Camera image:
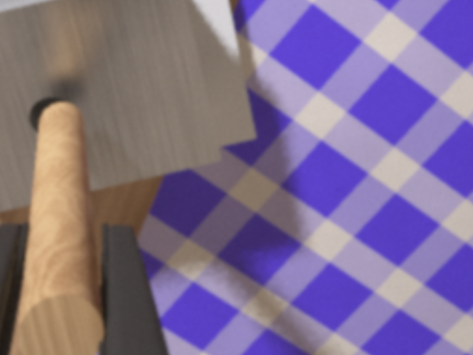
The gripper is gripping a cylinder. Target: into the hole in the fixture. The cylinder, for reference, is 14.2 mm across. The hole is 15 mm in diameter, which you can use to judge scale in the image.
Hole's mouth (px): (51, 117)
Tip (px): (62, 124)
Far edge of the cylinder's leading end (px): (59, 145)
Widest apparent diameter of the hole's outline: 44 px
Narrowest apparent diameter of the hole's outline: 40 px
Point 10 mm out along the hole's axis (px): (48, 133)
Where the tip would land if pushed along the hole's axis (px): (64, 106)
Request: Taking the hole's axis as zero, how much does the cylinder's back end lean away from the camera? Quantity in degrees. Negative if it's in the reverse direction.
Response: -9
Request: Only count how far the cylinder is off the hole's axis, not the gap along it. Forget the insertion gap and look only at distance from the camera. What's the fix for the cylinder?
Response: Move it away from the camera.
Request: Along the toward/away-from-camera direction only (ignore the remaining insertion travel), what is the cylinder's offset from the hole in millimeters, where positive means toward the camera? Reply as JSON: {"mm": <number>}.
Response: {"mm": 4.5}
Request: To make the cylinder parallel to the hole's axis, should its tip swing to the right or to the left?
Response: Right
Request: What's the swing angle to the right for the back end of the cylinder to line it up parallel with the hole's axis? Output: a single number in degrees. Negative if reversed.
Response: -2
